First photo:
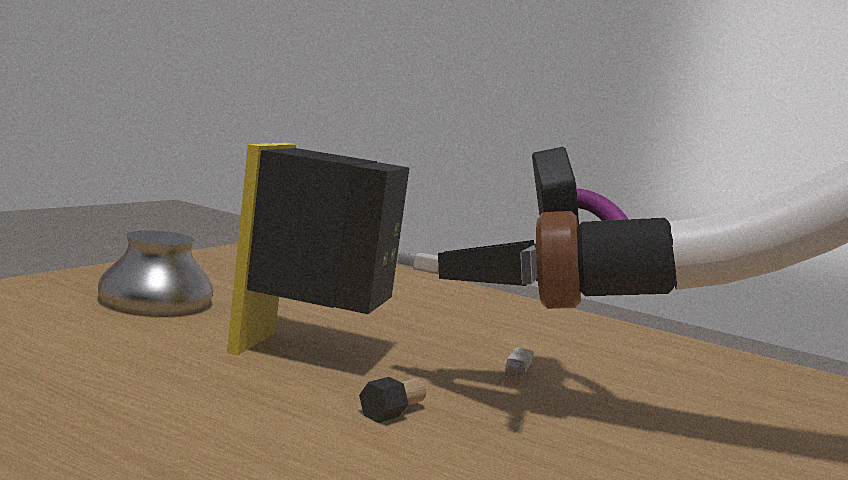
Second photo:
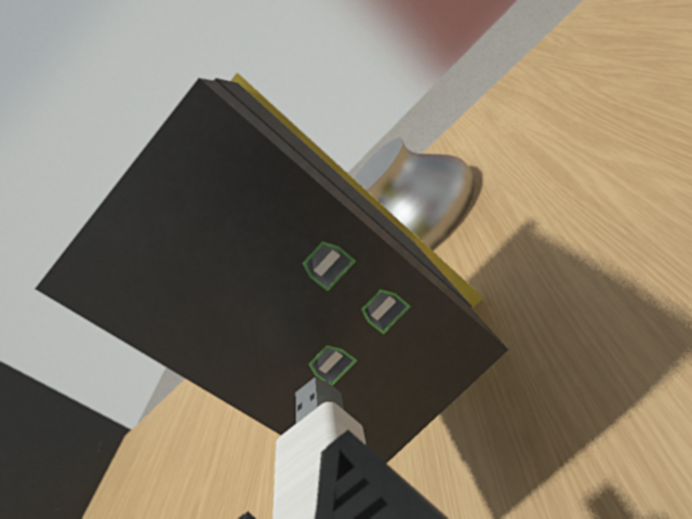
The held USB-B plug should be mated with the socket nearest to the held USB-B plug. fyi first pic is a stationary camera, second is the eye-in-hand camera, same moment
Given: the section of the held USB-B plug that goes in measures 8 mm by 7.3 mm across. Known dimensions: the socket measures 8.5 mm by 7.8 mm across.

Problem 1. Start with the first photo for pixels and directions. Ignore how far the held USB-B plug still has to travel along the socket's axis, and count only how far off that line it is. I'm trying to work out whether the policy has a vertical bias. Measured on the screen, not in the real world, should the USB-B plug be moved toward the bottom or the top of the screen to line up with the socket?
Bottom
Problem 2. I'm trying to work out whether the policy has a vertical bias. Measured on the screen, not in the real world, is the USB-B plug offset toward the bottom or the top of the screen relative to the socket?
Top
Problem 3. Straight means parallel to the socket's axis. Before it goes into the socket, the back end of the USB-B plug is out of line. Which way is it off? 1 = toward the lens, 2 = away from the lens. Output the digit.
1
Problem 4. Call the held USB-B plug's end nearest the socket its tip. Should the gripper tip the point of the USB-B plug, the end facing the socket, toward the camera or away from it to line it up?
Toward the camera
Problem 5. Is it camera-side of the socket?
Yes.
